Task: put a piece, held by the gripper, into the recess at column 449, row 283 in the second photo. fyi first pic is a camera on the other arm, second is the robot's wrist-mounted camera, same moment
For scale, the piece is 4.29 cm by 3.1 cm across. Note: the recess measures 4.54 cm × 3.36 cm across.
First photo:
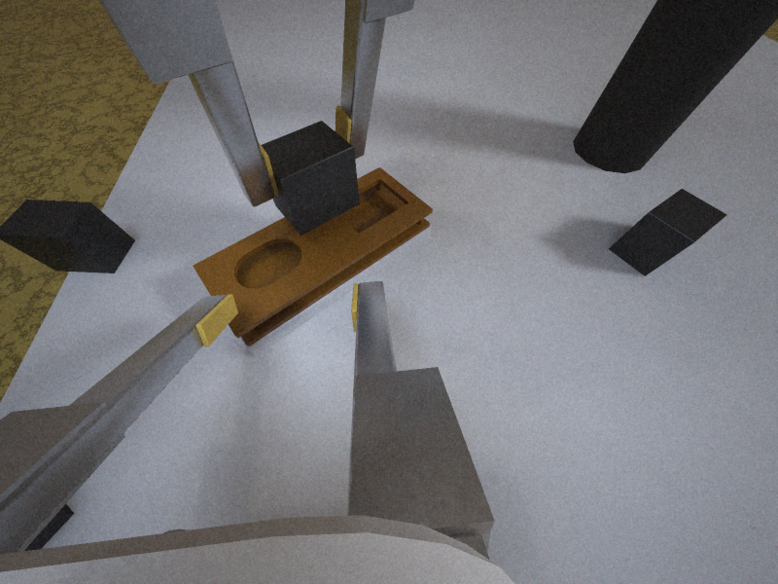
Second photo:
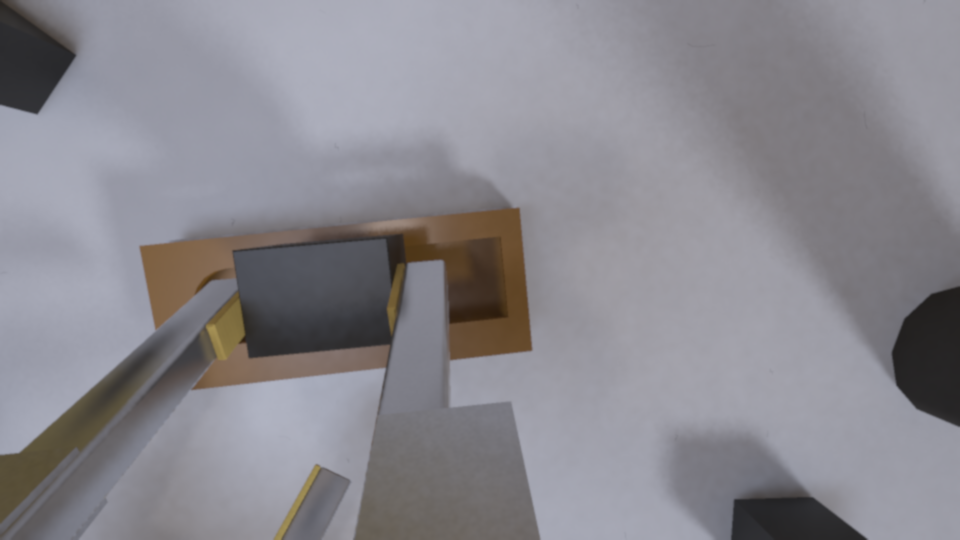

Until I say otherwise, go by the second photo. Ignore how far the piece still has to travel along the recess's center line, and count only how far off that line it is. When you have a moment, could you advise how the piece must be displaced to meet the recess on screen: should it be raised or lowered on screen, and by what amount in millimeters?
Lowered, 3.3 mm

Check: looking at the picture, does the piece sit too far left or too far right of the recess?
Too far left

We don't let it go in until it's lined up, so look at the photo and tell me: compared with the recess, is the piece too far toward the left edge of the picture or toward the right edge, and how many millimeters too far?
Toward the left edge, 36.5 mm
